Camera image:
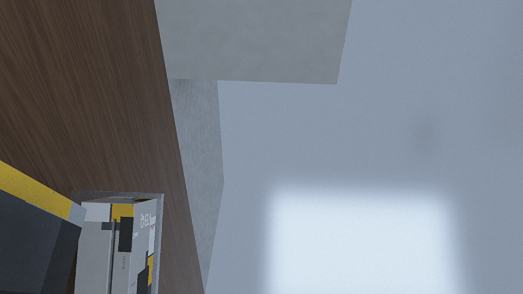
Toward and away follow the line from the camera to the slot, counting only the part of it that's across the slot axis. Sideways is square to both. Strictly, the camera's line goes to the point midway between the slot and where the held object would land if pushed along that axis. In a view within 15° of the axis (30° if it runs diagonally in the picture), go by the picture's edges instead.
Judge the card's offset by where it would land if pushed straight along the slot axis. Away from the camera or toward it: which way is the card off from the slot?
away

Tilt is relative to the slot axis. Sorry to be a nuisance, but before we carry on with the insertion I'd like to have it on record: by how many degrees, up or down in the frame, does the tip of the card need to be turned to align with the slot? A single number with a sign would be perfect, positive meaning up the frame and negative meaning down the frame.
+21°

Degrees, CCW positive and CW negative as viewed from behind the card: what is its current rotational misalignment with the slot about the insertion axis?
2°

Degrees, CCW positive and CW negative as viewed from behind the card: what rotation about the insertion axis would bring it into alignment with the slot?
-2°

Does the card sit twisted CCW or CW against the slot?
It sits twisted 2° CCW.

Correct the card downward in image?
Yes

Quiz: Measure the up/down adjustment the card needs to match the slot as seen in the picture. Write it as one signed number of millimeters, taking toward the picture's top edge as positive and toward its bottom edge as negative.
-11 mm

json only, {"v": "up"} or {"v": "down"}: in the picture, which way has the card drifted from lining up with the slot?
{"v": "up"}
